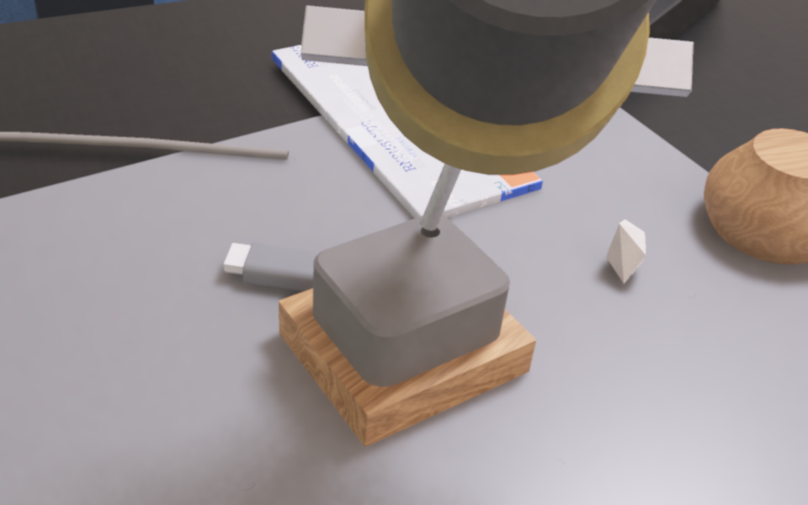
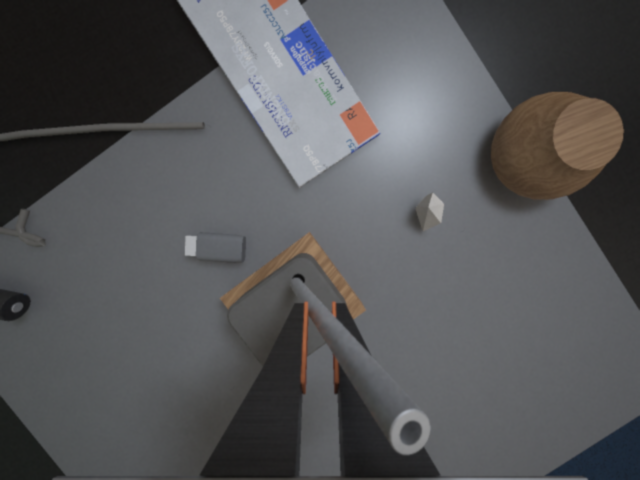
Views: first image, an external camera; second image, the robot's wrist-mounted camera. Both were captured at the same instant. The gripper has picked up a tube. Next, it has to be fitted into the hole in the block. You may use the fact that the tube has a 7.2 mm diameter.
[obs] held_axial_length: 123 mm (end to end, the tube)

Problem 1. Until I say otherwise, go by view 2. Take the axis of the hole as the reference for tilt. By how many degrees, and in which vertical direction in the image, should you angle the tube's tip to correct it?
2° up
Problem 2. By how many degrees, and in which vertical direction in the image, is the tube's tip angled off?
2° down
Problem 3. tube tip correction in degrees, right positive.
13
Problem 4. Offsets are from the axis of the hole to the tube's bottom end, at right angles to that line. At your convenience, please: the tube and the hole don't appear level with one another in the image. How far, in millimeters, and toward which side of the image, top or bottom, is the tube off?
Toward the bottom, 1.2 mm
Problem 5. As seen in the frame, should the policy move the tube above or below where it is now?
Above
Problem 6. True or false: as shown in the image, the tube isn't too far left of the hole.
False
